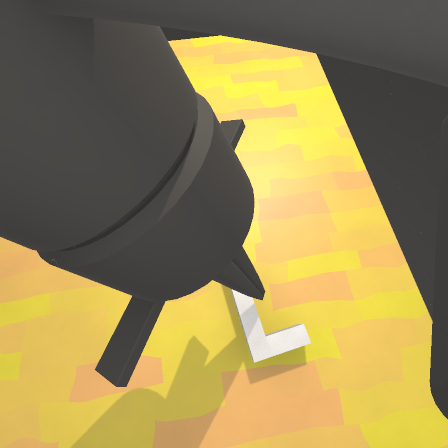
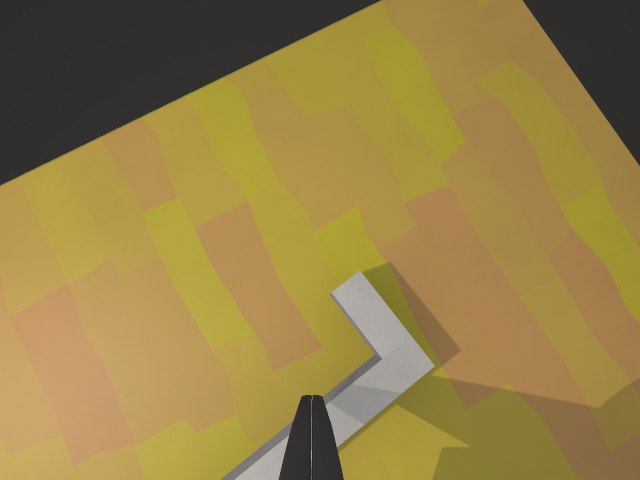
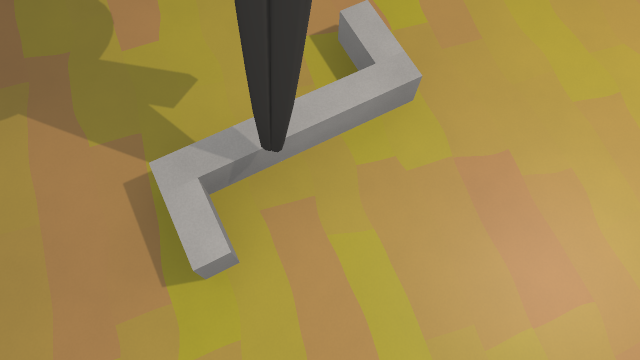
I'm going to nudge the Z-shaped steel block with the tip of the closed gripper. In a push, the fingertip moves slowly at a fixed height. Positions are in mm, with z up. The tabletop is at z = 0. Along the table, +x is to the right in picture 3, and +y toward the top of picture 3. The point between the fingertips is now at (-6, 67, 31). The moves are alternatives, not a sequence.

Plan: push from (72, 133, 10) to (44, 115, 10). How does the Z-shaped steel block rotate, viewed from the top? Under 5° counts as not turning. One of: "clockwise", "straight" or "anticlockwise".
straight

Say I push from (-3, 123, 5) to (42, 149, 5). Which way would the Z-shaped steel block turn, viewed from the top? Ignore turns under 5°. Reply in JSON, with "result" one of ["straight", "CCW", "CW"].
{"result": "CW"}

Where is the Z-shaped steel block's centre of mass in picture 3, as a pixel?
(293, 128)

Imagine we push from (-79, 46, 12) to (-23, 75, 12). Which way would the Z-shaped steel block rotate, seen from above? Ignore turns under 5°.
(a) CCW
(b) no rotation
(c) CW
b

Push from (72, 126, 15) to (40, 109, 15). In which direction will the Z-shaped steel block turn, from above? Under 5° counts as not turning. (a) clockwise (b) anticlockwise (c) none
c

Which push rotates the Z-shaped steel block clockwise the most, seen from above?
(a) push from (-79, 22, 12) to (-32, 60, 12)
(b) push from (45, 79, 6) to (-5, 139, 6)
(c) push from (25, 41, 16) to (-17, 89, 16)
(c)
